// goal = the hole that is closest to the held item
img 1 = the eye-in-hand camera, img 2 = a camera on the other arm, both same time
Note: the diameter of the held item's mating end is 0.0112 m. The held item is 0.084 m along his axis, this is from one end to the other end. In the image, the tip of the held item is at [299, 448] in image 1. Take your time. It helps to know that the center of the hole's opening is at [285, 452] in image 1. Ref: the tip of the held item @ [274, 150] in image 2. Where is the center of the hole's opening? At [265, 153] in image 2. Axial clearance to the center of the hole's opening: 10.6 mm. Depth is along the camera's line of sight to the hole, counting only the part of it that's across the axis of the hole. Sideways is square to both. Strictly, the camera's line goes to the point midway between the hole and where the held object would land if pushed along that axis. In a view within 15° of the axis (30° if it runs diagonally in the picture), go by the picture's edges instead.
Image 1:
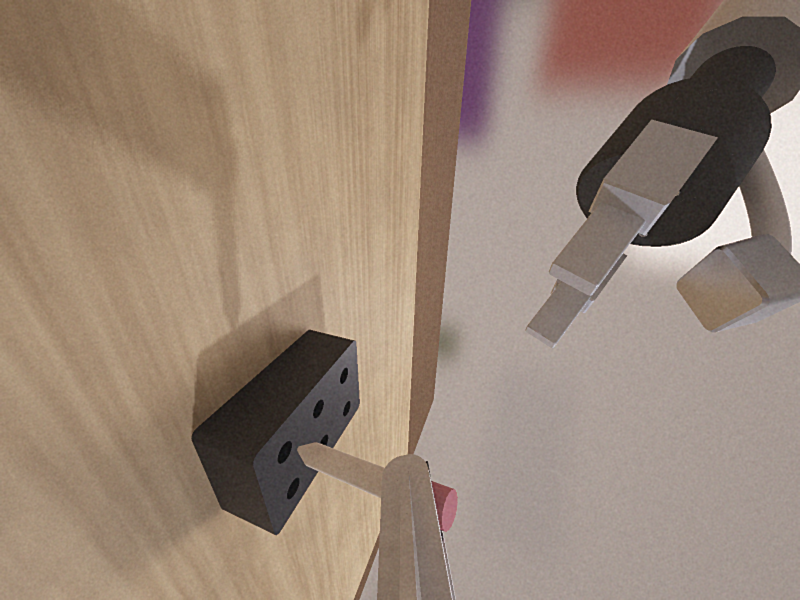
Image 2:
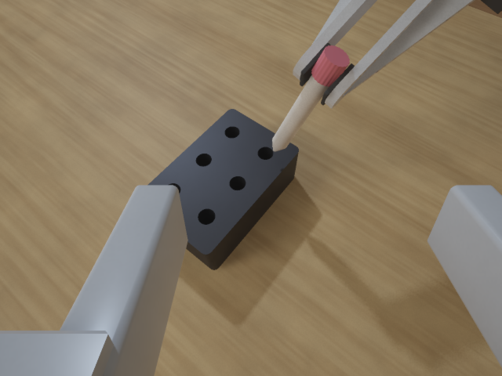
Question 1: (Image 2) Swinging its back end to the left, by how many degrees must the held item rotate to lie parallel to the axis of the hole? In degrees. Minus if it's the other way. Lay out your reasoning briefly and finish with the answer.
Leading end at [274, 150]
50 mm back along its center line: [305, 103]
If it were straight, that would be at [277, 98]
The difference has a component of 28.4 px to the right
At about 1.76 px/mm, that's 28.4 / 1.76 = 16.1 mm
Its back end leans asin(16.1 / 50) = 19° that way, so its leading end points to the left
So: 19

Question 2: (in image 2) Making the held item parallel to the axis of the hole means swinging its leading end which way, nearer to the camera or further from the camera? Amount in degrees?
1° nearer

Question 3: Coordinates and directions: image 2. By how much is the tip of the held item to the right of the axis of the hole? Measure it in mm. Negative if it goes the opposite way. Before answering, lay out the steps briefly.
Leading end at [274, 150], hole at [265, 153]
Gap along the axis ≈ 10.6 mm
Pushed straight in, it lands at [274, 158]
Its miss has a component of 9.0 px to the right
Scale that way ≈ 1.36 px/mm
Offset = 9.0 / 1.36 = 6.6 mm
So: 6.6

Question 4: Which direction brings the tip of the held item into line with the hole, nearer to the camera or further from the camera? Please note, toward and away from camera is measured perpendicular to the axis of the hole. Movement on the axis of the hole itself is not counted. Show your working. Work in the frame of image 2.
Image 2: leading end at [274, 150], hole at [265, 153]
Image 1: leading end at [299, 448], hole at [285, 452]
Let g be the gap along the axis, d the offset away from image 2's camera, and s the offset to the right in image 2
s ≈ 6.7 mm
In image 2 it looks 2.3 mm out along the axis: 0.57 g + 0.82 d - 0.02 s = 2.3
In image 1 it looks 6.0 mm out along the axis: 0.88 g + 0.05 d - 0.47 s = 6.0
Solving: g = 10.6 mm, d = -4.4 mm
So: Further
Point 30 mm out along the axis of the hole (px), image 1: [333, 471]
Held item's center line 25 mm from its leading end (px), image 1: [334, 463]
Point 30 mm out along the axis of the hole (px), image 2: [265, 126]
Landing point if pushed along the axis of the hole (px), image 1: [282, 442]
